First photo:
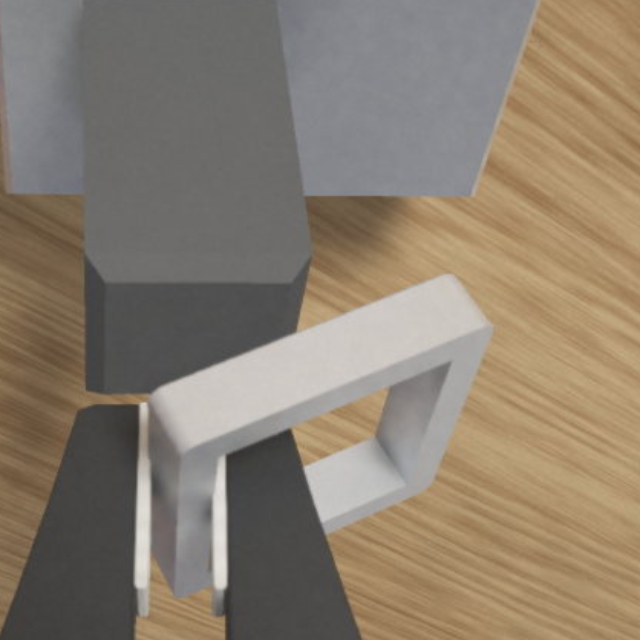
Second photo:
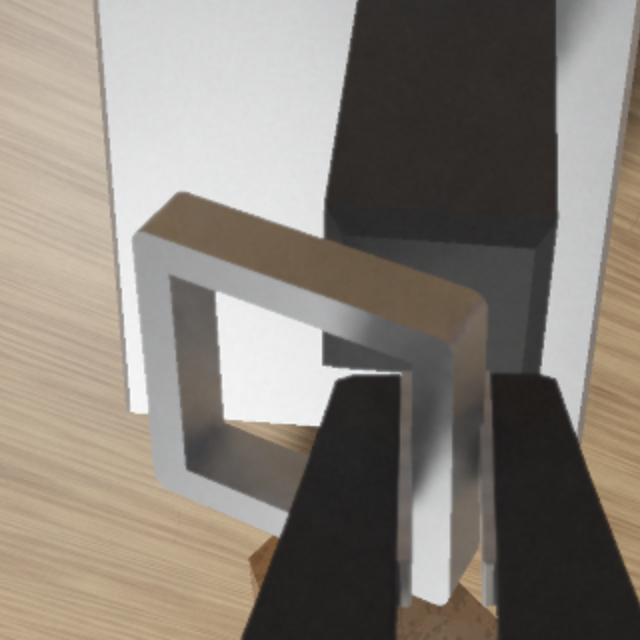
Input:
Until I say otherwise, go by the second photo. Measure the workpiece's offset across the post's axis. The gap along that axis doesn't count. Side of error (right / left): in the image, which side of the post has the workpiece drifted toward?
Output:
Left
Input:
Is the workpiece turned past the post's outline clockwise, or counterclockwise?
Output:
counterclockwise
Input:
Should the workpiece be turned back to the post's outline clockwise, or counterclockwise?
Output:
clockwise
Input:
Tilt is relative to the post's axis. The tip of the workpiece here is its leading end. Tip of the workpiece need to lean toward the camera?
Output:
Yes
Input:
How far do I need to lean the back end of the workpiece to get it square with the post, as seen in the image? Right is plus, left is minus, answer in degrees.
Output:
24°
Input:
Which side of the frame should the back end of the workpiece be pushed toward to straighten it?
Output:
Right
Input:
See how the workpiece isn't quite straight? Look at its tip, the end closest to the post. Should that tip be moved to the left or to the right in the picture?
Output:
Left
